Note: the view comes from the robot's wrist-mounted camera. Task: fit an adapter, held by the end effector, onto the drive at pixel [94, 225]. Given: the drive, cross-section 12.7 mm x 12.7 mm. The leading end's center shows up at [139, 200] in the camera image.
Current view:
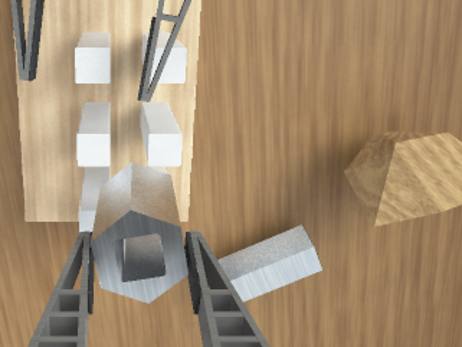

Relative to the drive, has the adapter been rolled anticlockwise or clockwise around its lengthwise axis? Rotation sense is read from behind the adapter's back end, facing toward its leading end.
anticlockwise
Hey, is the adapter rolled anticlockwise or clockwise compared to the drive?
anticlockwise
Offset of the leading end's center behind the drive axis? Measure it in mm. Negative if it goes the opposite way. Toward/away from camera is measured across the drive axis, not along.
-18.6
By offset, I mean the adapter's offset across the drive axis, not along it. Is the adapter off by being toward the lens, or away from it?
Toward the lens, 18.6 mm.
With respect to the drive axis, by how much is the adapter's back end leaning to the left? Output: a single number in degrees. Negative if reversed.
2
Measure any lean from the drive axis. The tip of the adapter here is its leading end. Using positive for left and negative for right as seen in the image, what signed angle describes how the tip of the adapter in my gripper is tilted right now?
-2°
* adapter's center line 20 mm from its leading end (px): [139, 220]
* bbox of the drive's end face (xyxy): [78, 210, 110, 239]
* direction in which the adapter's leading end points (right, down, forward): [0.04, -0.39, 0.92]
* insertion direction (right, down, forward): [0.00, -0.41, 0.91]
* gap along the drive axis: 22.7 mm
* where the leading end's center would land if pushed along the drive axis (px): [136, 180]
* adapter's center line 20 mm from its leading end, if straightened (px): [141, 221]
